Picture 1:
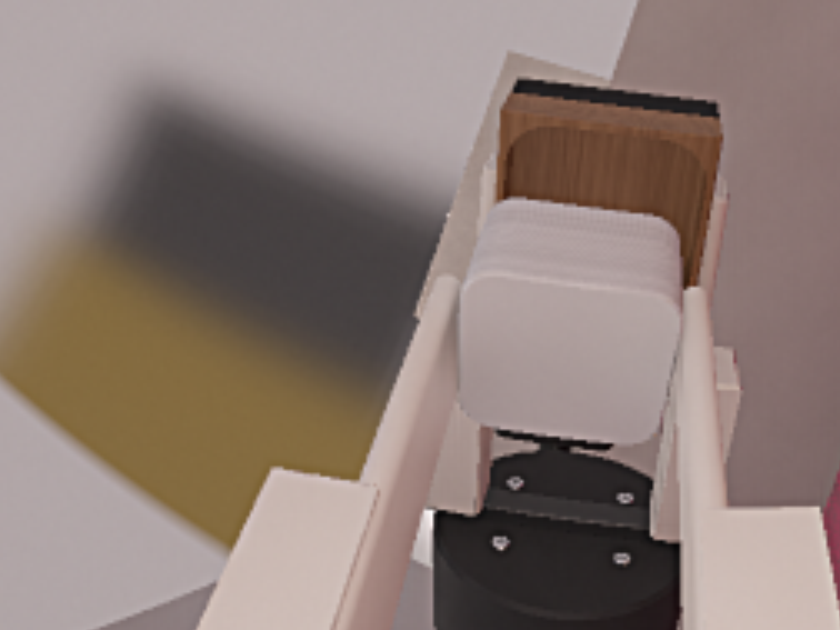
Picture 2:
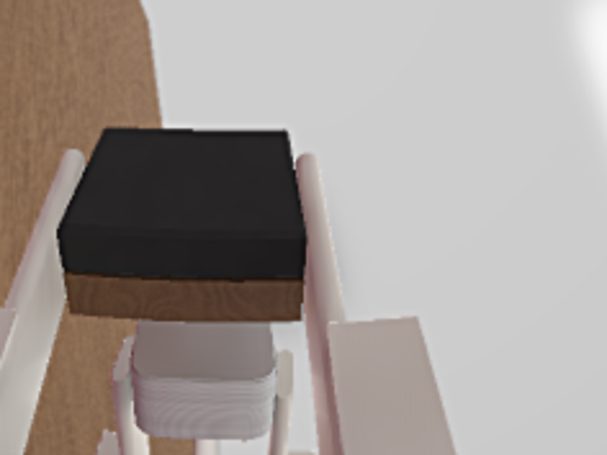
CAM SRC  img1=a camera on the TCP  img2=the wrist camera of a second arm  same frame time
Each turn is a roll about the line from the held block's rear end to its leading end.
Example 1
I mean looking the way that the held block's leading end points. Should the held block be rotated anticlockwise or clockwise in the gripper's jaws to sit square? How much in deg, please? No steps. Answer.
6 degrees anticlockwise
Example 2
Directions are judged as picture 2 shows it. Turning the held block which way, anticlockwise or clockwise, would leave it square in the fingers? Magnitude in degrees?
6 degrees clockwise
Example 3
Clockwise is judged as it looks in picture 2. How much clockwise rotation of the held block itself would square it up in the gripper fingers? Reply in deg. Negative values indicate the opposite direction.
6
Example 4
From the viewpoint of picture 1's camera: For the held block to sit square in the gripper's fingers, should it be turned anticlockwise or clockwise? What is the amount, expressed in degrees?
6 degrees anticlockwise
